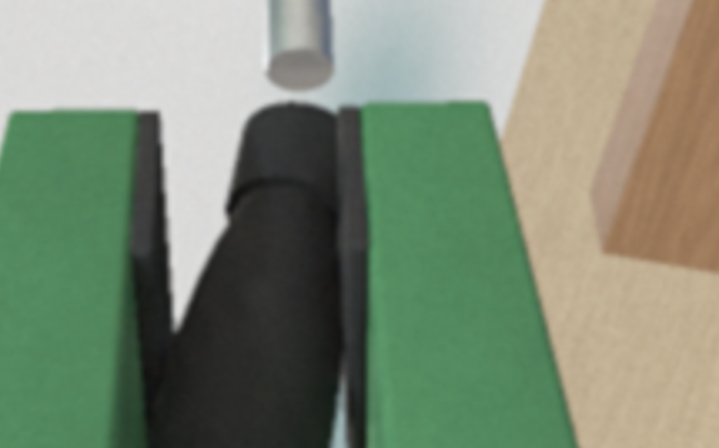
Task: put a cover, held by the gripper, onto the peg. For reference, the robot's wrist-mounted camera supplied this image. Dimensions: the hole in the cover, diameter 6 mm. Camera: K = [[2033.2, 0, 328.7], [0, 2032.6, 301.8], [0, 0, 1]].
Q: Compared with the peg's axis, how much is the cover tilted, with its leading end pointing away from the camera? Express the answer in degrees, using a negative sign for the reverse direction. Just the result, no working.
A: +6.5
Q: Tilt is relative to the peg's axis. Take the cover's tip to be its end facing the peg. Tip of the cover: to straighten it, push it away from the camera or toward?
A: Toward
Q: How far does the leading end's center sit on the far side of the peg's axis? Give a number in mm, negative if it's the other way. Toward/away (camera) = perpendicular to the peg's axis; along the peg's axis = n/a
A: +1.9
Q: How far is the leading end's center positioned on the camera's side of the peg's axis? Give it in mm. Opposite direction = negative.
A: -1.9
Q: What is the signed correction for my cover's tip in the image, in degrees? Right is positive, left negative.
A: -9.8°
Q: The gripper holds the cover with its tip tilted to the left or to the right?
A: The tip is tilted to the right.
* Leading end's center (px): (301, 140)
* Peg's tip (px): (299, 70)
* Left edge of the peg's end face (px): (265, 71)
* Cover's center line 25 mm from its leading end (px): (250, 392)
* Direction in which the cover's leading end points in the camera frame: [0.14, -0.78, 0.61]
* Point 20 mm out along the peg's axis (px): (306, 279)
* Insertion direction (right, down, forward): [-0.03, -0.85, 0.53]
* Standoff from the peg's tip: 5.6 mm
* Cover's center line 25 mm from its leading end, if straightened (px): (310, 415)
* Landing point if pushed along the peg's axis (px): (299, 84)
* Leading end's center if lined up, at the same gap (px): (301, 126)
